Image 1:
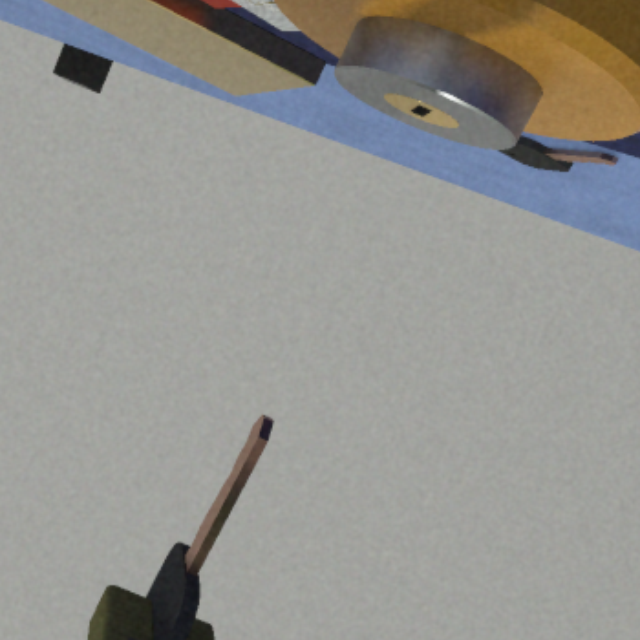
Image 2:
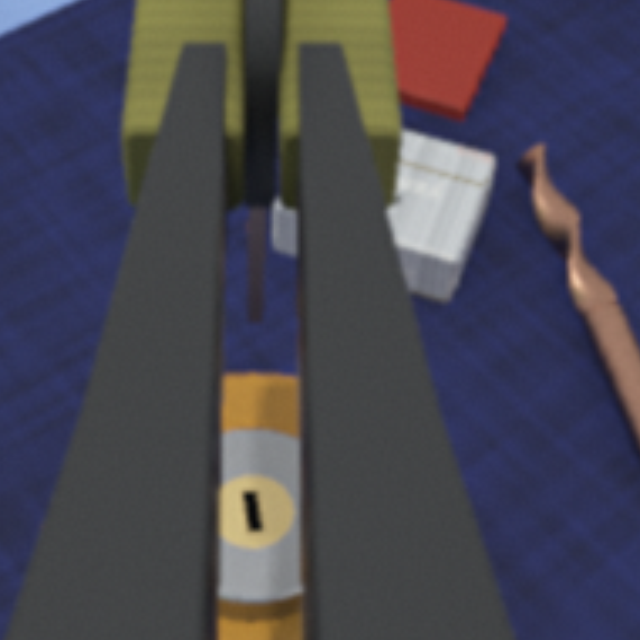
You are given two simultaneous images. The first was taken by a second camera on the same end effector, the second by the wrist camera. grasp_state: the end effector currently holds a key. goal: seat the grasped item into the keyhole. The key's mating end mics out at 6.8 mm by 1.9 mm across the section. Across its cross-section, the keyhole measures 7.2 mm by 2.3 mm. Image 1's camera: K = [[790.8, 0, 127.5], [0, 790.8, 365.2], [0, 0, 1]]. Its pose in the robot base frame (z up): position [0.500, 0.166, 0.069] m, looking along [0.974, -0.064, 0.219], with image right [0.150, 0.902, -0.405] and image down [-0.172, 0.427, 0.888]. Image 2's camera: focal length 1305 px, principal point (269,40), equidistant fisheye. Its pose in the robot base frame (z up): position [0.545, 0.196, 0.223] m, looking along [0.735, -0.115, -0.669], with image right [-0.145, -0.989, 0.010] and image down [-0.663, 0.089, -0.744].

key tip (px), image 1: (268,418)
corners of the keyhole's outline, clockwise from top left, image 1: (409,111), (418,104), (432,110), (422,116)
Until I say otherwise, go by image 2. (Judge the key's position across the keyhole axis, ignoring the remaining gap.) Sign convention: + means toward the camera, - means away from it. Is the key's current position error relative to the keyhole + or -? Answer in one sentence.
The error is +.
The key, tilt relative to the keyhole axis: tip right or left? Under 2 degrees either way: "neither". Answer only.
neither
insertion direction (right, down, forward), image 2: [-0.01, 0.74, 0.67]
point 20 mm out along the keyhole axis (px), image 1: (362,225)
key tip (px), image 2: (254,315)
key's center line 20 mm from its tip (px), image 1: (217,515)
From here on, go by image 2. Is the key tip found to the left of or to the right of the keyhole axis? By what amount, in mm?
0 mm
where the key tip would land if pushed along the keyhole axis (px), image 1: (425,108)
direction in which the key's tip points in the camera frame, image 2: [-0.02, 0.74, 0.67]
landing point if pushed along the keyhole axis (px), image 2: (254,528)
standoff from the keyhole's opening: 56 mm
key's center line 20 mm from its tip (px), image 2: (257,205)
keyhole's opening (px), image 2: (252,511)
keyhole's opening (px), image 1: (421,110)
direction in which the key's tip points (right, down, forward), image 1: [0.42, -0.88, -0.22]
